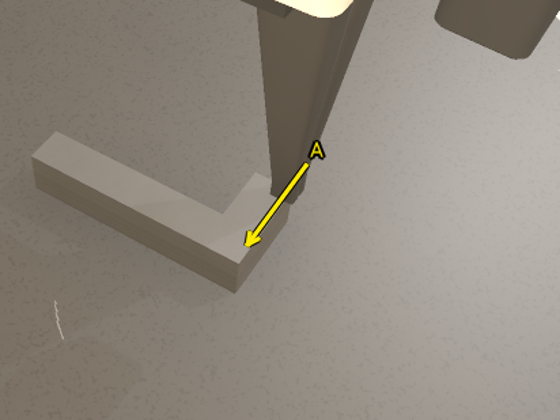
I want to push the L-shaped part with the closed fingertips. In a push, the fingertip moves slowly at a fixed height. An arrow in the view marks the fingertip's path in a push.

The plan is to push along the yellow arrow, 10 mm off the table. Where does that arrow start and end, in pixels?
From [306, 164] to [247, 244]

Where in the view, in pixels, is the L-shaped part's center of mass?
[165, 211]

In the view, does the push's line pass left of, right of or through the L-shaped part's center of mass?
Right of it

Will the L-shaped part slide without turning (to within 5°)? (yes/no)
no
